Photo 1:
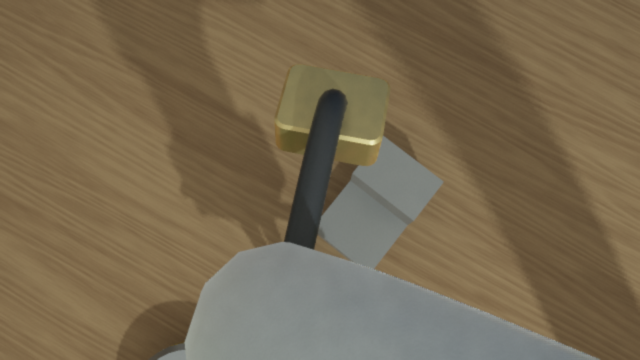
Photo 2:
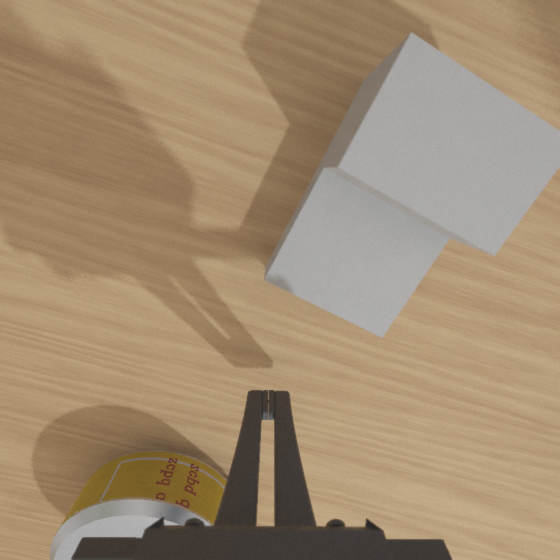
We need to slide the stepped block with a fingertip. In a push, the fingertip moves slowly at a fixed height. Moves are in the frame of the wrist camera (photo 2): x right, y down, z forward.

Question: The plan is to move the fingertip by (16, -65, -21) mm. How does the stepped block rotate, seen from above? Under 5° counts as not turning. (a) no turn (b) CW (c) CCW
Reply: b

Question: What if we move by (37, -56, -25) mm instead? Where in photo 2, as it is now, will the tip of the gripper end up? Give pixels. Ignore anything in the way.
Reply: (363, 267)
